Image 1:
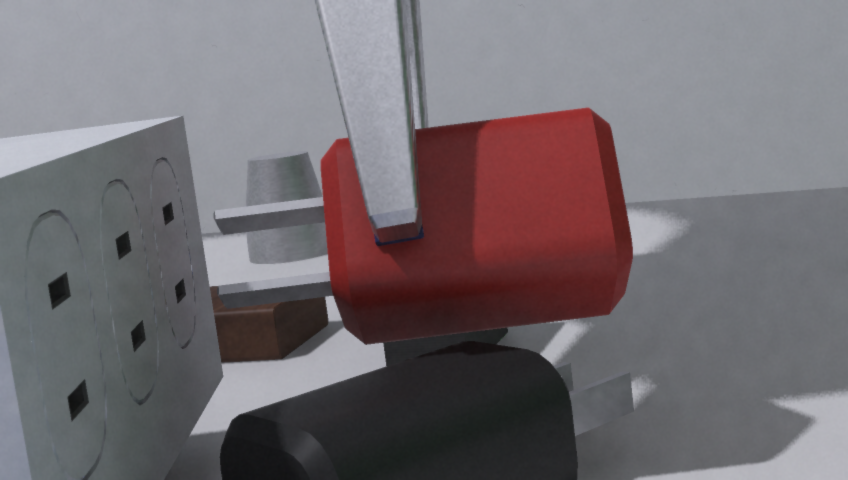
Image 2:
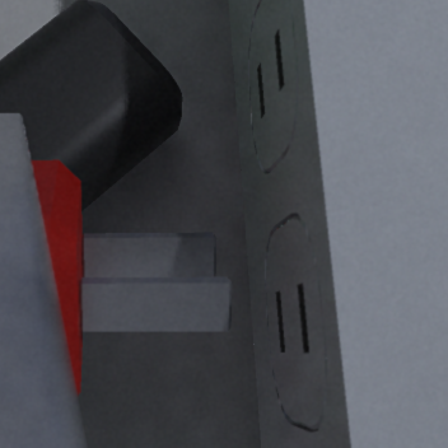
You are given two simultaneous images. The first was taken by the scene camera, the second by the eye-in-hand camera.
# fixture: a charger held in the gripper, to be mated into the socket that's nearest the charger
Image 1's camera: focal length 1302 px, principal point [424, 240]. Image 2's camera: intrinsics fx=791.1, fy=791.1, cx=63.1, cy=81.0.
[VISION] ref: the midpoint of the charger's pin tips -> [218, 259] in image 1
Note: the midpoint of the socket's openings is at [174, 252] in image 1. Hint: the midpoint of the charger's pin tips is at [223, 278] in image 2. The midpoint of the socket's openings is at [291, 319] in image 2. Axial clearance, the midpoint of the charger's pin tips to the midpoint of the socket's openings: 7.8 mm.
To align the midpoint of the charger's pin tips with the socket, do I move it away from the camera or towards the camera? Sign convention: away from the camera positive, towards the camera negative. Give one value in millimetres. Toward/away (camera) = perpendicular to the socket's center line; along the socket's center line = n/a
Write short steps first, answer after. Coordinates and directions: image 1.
Image 1: tip at [218, 259], socket at [174, 252]
Image 2: tip at [223, 278], socket at [291, 319]
Let g be the gap along the axis, d the offset away from image 1's camera, and s the offset downward in image 1
s ≈ 2.1 mm
In image 1 it looks 6.6 mm out along the axis: 0.98 g + 0.2 d = 6.6
In image 2 it looks -5.0 mm across the axis (down is positive): 0.99 d - 0.11 s = -5.0
Solving: g = 7.7 mm, d = -4.8 mm
So: 4.8

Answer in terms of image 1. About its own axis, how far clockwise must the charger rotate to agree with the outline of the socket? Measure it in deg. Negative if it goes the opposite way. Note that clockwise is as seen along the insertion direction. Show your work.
Across its tip, its midline runs from [216, 218] to [220, 302]
Matched to the socket, that would run from [212, 215] to [225, 304]
So it's rolled about 32° clockwise
So: -32
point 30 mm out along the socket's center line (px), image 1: [359, 229]
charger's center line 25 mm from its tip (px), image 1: [377, 240]
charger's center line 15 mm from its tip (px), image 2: [104, 279]
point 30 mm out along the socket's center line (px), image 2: [47, 320]
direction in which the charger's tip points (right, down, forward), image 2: [1.00, -0.02, -0.05]
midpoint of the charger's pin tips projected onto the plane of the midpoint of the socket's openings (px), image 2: [285, 278]
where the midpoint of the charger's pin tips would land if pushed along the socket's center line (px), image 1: [169, 266]

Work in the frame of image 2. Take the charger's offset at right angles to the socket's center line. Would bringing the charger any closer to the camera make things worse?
No

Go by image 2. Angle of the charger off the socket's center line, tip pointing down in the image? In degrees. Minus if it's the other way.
0
